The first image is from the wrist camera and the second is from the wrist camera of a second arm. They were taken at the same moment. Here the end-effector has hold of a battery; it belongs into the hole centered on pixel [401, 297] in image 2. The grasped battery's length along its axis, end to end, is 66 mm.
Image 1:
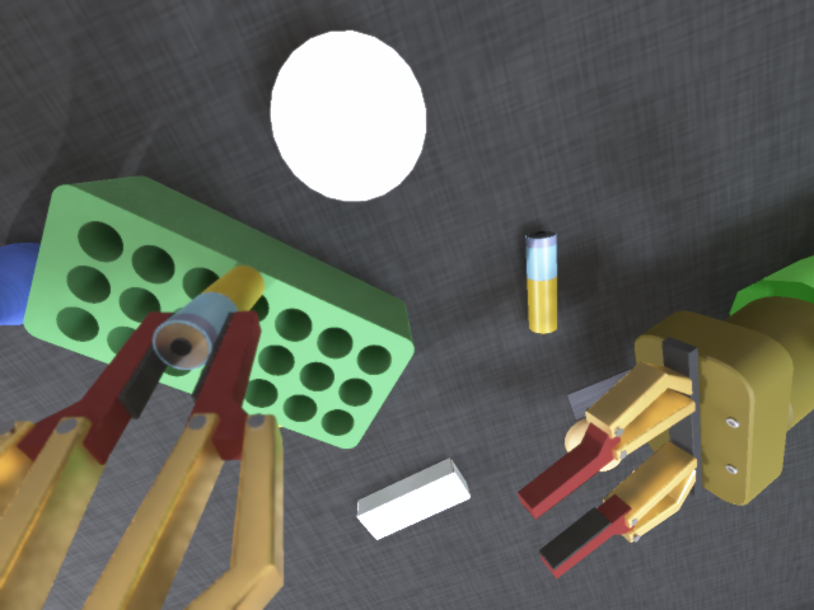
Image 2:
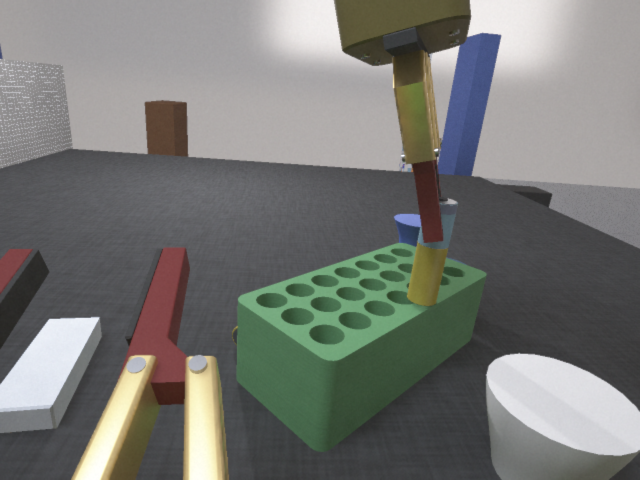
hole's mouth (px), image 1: (249, 306)
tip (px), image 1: (245, 283)
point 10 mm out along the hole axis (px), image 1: (243, 314)
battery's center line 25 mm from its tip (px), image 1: (226, 302)
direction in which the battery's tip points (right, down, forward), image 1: [-0.07, -0.36, 0.93]
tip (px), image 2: (421, 299)
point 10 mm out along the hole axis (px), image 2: (403, 283)
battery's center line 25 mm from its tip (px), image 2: (428, 263)
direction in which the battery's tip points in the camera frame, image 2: [-0.09, 0.93, 0.34]
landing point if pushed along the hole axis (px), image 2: (421, 301)
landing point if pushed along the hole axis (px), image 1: (246, 282)
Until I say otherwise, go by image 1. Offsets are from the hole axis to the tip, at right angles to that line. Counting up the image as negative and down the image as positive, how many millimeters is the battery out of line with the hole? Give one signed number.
-13 mm
